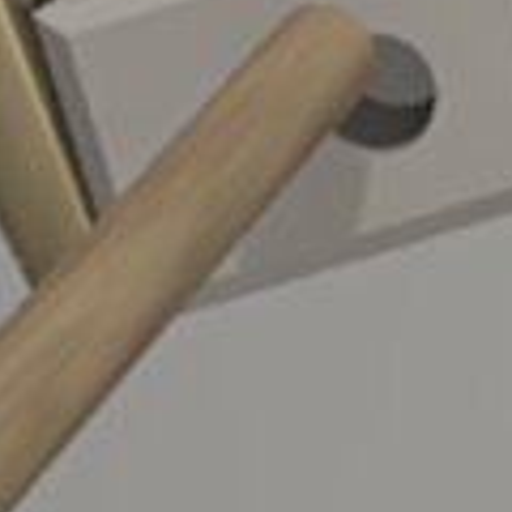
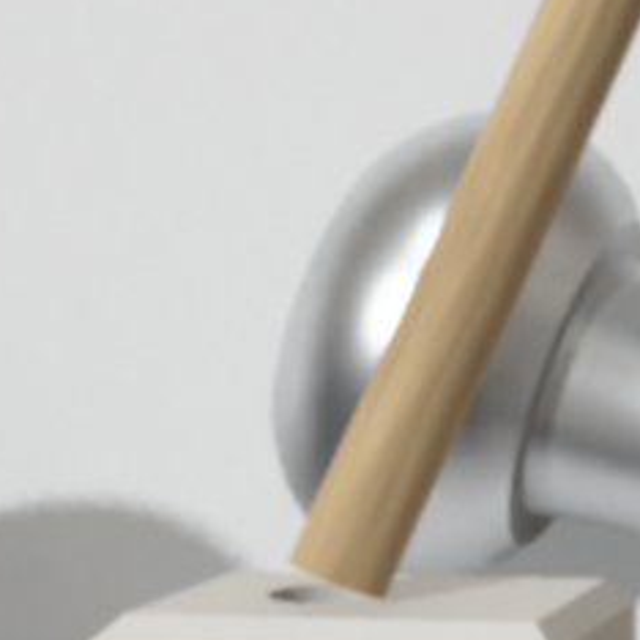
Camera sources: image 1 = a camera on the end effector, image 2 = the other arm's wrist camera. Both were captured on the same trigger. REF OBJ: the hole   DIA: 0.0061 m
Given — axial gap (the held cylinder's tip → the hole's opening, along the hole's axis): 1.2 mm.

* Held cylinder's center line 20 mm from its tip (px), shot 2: (493, 231)
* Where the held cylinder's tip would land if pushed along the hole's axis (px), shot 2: (336, 602)
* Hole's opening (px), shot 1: (374, 95)
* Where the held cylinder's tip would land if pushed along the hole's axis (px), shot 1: (328, 51)
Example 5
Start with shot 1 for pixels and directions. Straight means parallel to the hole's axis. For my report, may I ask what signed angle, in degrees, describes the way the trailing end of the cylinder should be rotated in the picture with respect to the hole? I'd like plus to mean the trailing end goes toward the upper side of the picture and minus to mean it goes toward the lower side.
+17°
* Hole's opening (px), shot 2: (327, 593)
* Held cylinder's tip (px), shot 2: (336, 580)
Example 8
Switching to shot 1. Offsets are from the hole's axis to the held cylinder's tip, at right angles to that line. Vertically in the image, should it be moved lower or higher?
Lower
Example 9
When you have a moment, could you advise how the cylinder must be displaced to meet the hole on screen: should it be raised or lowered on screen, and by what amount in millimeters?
Lowered, 2.2 mm
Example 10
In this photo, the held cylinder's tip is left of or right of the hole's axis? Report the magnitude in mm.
2.2 mm left
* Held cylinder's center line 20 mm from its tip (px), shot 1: (163, 238)
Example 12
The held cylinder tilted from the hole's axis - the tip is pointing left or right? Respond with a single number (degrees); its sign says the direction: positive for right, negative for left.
16
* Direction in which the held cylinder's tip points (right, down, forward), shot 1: [0.24, -0.34, 0.91]
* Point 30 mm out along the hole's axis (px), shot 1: (322, 190)
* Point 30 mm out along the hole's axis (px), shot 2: (327, 30)
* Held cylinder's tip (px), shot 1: (326, 54)
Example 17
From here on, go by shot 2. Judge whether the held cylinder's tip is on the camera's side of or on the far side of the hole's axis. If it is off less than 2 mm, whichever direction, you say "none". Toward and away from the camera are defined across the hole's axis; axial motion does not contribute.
Camera's side
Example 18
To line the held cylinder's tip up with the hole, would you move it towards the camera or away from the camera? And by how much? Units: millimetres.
3.1 mm away
